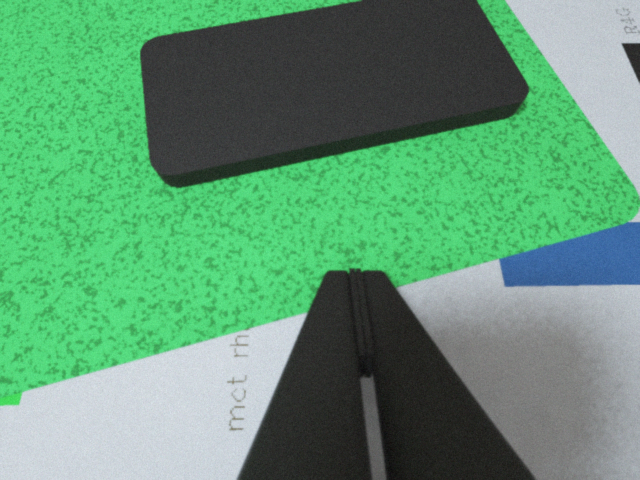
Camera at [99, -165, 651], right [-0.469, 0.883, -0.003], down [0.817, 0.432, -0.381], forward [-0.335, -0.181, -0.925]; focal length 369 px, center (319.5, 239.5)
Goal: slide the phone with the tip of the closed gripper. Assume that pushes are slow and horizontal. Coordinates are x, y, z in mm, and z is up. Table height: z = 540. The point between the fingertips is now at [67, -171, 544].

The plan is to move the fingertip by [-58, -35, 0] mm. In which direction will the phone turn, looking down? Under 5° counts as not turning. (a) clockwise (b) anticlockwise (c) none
c
